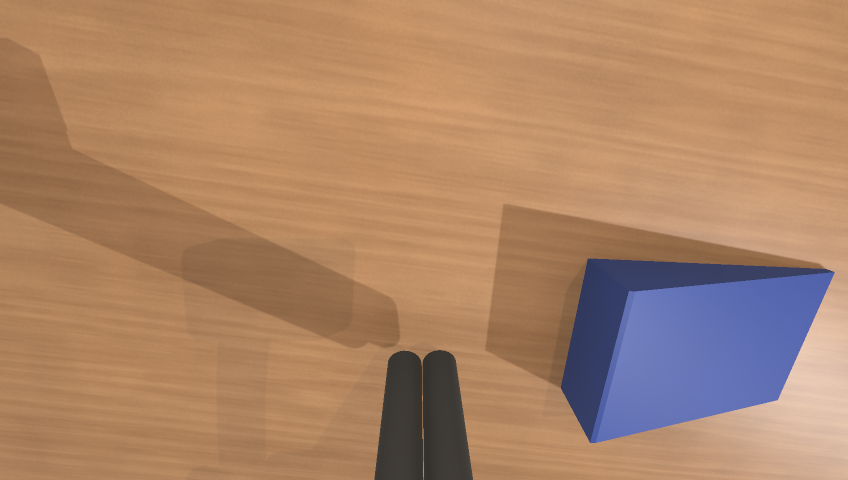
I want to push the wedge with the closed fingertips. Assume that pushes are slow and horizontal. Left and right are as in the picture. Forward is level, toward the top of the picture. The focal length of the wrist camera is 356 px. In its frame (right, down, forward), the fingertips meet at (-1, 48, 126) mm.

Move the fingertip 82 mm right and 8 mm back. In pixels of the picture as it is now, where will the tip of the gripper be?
(646, 391)

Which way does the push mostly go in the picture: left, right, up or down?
right

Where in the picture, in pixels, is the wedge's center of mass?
(672, 344)

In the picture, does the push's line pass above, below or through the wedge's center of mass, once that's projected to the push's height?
Below it

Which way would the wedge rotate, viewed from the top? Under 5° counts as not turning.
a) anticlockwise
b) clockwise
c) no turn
a

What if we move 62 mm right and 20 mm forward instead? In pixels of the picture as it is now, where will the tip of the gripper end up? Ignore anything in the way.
(605, 323)
